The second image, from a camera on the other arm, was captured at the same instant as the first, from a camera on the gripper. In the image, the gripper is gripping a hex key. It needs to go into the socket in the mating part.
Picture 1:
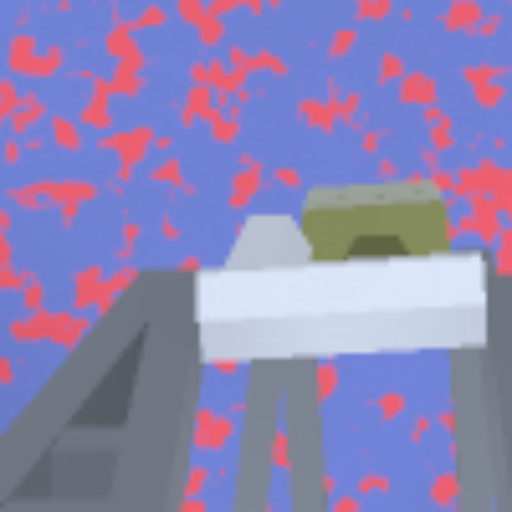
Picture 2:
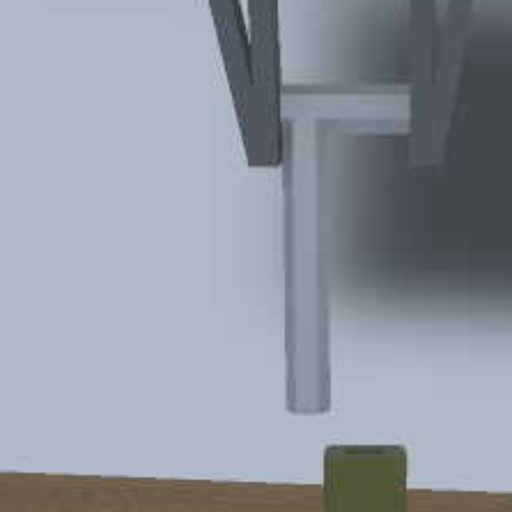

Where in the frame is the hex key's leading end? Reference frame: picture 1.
[271, 249]

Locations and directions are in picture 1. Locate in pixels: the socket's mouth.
[378, 271]

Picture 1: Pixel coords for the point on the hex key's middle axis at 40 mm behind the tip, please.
[252, 310]

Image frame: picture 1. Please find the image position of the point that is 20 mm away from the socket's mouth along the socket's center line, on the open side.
[381, 300]

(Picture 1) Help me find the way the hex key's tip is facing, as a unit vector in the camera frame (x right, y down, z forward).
[0.01, -0.08, 1.00]

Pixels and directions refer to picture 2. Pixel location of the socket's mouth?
[365, 451]

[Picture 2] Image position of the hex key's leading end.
[308, 411]

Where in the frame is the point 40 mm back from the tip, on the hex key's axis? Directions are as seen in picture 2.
[305, 116]

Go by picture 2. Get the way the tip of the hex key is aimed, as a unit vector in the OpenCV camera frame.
[0.00, 0.98, 0.21]

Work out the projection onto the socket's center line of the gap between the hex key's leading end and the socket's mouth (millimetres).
5 mm

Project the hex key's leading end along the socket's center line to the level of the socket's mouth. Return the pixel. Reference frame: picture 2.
[308, 448]

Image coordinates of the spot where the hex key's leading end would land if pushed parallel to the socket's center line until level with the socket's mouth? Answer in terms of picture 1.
[273, 243]

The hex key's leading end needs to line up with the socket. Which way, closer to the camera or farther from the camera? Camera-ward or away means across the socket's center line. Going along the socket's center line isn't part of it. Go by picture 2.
closer

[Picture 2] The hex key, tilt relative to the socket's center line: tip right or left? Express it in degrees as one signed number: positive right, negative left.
0

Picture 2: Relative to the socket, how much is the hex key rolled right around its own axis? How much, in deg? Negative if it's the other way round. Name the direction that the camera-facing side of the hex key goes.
0

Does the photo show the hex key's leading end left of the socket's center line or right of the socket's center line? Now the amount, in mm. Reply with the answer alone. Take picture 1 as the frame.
left, 8 mm

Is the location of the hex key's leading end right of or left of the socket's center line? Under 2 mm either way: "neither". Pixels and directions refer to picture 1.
left
